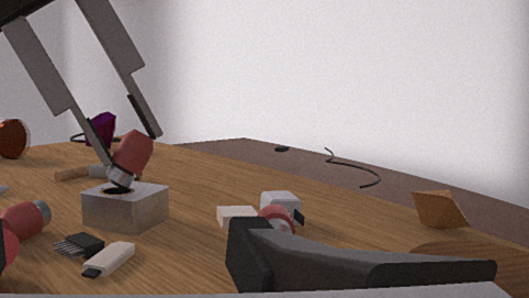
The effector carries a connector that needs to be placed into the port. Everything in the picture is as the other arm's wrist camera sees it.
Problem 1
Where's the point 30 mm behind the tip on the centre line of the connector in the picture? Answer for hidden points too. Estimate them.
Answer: x=137, y=145
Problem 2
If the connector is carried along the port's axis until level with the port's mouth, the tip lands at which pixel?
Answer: x=115, y=188
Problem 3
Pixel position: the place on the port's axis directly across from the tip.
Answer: x=116, y=185
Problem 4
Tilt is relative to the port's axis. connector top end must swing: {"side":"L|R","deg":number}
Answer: {"side":"L","deg":31}
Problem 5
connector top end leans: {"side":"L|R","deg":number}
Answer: {"side":"R","deg":31}
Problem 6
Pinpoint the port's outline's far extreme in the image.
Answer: x=116, y=187
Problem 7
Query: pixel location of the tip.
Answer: x=115, y=183
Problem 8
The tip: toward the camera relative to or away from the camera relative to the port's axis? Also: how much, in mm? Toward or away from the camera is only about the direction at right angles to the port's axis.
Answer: Unclear from this view: somewhere between 0.0 mm and 13.0 mm away. A closer look or another angle would help.
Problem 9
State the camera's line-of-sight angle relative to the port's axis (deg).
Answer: 75 degrees
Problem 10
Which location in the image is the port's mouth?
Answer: x=117, y=191
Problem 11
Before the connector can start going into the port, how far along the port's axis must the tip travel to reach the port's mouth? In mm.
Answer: 3.6 mm
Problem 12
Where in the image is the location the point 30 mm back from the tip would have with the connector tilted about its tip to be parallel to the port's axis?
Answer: x=113, y=140
